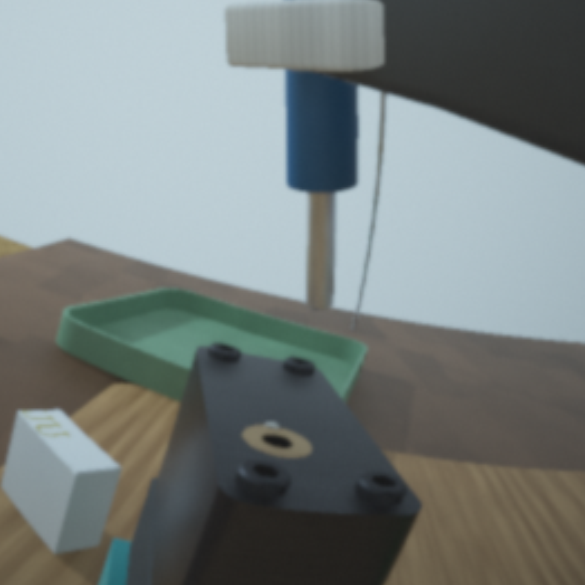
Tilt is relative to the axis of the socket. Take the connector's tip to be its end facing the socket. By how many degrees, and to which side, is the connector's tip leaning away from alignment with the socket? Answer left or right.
12 degrees, right

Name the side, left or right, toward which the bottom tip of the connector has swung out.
right

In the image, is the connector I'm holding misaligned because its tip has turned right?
Yes

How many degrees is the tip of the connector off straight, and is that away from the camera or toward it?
17°, away from the camera

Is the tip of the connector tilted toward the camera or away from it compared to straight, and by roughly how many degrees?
Away from the camera, 17°
